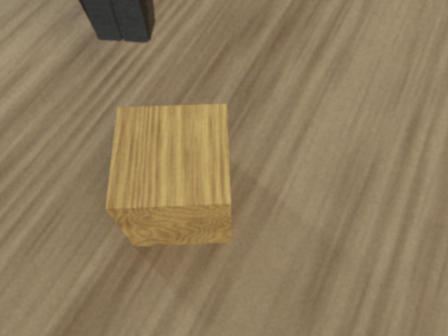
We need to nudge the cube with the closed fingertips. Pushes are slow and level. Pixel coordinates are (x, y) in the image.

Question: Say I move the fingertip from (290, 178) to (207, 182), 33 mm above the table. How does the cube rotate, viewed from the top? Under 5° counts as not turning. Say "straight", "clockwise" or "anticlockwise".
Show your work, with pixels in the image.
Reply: In the image, it goes mostly left.
The center of mass is at (178, 178). Projected to the push's height, it's at (174, 167).
The push's line passes below the center of mass.
Pushing left, below the center of mass, turns it clockwise.
Answer: clockwise
